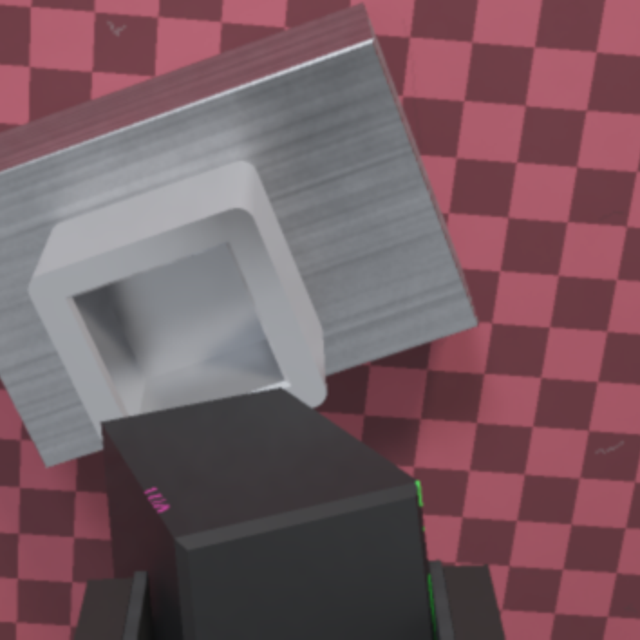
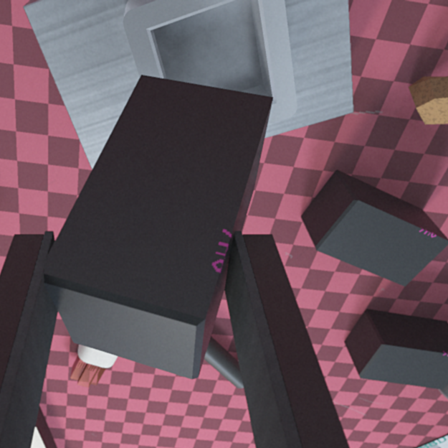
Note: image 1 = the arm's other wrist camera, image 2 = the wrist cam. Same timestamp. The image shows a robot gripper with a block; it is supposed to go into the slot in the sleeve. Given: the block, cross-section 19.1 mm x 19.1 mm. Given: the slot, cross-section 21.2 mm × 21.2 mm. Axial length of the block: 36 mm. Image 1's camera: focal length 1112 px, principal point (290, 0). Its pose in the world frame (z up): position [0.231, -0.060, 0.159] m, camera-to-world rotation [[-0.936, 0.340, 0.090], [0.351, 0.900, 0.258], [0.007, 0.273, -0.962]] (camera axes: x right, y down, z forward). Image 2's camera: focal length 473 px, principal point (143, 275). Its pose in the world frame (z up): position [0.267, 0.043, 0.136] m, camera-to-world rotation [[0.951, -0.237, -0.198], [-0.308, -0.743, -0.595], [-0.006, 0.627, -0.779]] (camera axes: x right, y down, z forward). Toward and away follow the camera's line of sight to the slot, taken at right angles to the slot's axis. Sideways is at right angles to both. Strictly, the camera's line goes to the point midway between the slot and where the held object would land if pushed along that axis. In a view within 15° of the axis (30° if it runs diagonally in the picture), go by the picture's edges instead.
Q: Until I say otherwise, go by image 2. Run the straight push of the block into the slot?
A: No. Tilt the block's tail end 26 deg right and 14 deg towards the camera, pivoting on its tip. Roll it 18 deg counterclockwise, as seen from its tail end. Move the block 5 mm right. Then push it straight in.
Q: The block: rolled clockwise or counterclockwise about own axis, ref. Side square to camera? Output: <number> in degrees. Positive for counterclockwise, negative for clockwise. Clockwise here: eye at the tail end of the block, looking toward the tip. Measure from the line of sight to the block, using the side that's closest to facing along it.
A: 13
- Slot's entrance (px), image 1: (179, 342)
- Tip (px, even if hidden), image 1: (200, 497)
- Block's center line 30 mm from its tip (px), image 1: (292, 614)
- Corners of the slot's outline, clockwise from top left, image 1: (71, 299), (226, 246), (285, 383), (135, 432)
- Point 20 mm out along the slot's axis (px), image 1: (163, 443)
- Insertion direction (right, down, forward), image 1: [-0.01, -0.27, 0.96]
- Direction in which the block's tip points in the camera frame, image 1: [-0.31, 0.12, 0.94]
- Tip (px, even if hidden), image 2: (203, 133)
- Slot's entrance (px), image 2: (214, 67)
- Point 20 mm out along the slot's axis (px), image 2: (227, 100)
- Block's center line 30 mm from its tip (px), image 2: (141, 294)
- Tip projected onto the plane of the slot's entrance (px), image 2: (189, 75)
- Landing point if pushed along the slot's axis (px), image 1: (217, 329)
